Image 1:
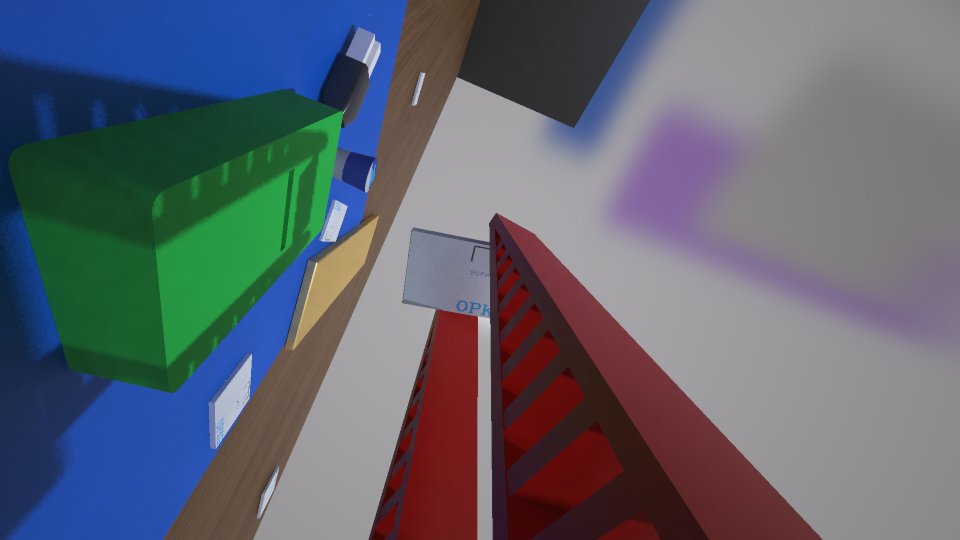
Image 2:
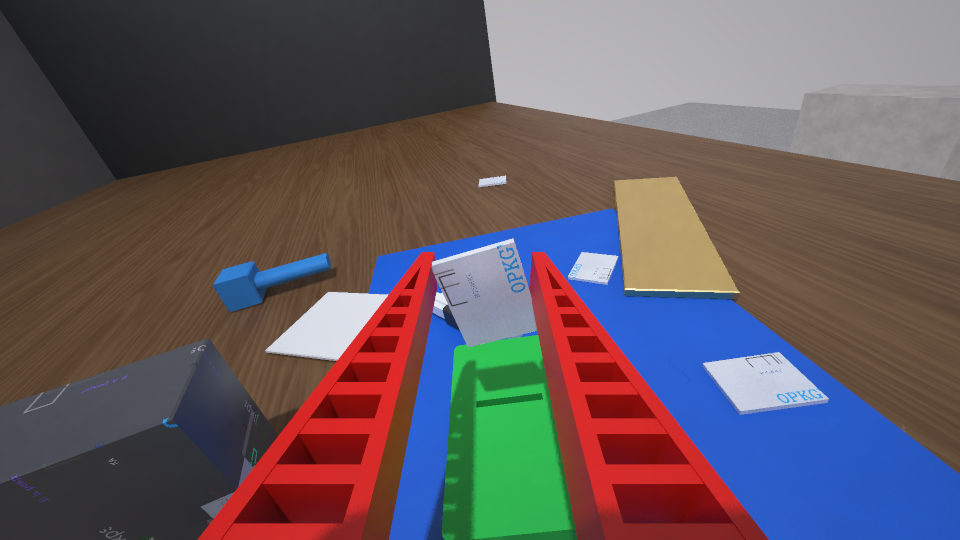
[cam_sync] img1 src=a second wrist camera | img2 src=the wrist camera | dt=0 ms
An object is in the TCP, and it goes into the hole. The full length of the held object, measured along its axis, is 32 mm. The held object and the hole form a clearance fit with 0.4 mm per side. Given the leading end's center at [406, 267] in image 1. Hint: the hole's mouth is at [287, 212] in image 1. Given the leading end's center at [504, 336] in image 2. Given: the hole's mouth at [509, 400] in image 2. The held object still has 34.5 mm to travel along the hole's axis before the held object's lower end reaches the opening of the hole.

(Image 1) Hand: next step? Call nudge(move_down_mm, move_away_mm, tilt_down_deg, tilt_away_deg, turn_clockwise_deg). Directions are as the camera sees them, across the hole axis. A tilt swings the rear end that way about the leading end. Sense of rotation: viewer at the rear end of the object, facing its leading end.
nudge(-4.0, 2.0, 8, 5, -1)
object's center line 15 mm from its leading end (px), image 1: [459, 276]
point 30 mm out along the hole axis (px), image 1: [396, 248]
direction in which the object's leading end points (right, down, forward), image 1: [-0.98, -0.18, -0.10]
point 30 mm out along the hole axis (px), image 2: [498, 340]
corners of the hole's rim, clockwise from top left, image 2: [476, 401], [541, 393], [543, 399], [476, 407]
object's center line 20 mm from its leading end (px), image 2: [484, 286]
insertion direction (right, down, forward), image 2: [0.16, 0.85, 0.50]
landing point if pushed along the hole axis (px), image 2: [516, 408]
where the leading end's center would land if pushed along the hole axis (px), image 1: [279, 225]
